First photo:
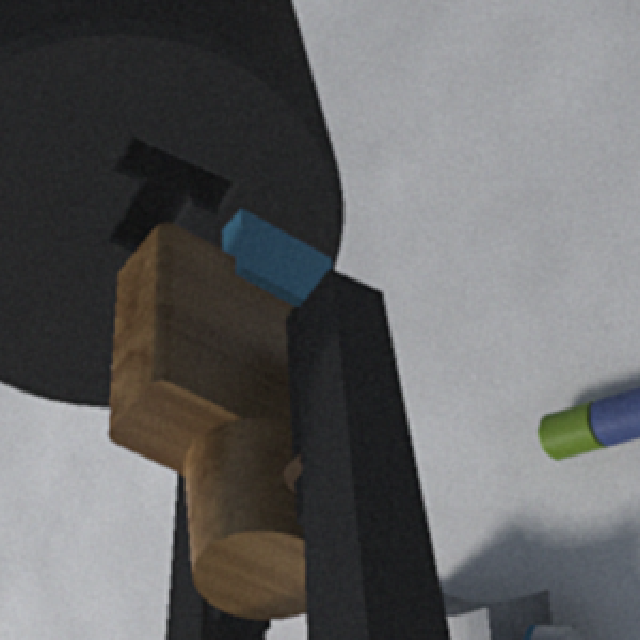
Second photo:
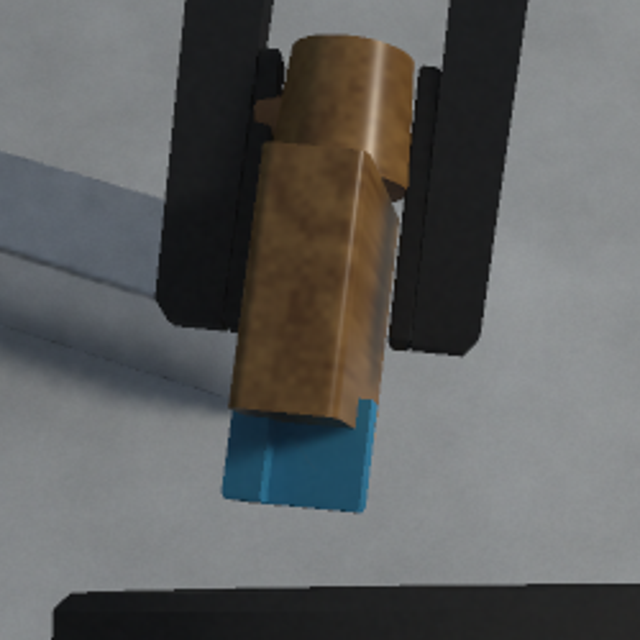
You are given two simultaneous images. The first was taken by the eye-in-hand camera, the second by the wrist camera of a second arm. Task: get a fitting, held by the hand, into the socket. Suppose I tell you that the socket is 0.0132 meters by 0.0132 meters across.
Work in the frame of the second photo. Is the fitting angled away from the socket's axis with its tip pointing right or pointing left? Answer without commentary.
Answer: left
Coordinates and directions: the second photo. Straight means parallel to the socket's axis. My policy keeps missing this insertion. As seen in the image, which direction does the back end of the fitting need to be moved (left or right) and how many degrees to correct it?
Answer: Left, 6 degrees
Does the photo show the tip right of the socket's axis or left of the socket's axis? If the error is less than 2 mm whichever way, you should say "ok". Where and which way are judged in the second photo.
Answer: ok
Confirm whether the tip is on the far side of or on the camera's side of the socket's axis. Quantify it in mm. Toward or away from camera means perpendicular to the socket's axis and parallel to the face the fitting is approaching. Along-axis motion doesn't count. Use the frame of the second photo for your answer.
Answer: far side, 11.3 mm
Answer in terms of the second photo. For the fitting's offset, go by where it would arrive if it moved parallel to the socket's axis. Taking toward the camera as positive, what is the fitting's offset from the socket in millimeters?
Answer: -11.3 mm
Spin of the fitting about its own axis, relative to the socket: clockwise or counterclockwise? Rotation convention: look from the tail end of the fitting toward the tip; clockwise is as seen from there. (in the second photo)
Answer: clockwise
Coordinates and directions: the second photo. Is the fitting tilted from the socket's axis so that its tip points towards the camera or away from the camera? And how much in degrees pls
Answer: away, 2°
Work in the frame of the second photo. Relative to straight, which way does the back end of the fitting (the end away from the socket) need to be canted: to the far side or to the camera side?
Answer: Far side
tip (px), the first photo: x=254, y=266
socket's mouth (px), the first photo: x=159, y=206
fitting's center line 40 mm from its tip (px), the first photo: x=262, y=524
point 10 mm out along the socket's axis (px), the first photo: x=163, y=252
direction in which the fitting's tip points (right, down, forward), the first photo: [0.00, -0.71, 0.70]
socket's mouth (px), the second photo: x=307, y=589
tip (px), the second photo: x=297, y=506
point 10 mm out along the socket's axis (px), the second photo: x=309, y=477
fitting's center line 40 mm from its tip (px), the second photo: x=345, y=118
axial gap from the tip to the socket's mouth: 7.8 mm
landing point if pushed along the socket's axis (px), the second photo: x=296, y=588
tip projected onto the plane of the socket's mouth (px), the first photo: x=247, y=230
